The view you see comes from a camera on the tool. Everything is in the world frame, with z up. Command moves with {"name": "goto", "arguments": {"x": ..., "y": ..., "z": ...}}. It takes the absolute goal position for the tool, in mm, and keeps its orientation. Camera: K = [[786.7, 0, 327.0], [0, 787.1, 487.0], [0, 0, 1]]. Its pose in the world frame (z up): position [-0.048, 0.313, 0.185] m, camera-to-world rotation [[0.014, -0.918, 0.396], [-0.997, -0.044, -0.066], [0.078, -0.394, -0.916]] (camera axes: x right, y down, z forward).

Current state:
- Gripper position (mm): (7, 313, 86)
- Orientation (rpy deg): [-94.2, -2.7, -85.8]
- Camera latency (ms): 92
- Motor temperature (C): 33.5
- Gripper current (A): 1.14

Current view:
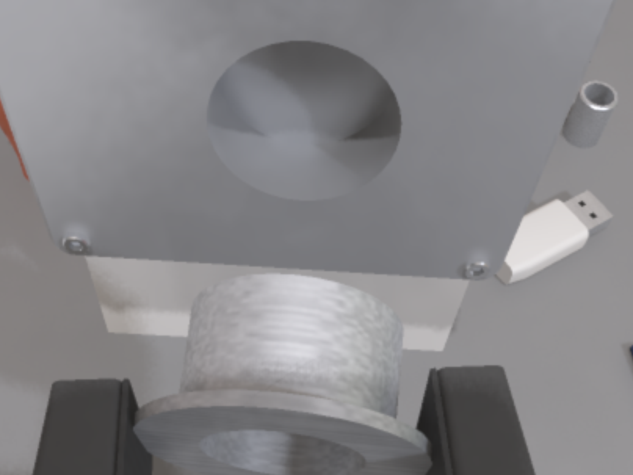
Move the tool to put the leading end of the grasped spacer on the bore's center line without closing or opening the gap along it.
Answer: {"name": "goto", "arguments": {"x": 7, "y": 313, "z": 88}}

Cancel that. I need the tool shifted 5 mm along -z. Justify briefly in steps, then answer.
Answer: Now at (7, 313, 86)
Move by (0, 0, -5)
x: 7 + 0 = 7
y: 313 + 0 = 313
z: 86 - 5 = 81
Final answer: {"name": "goto", "arguments": {"x": 7, "y": 313, "z": 81}}
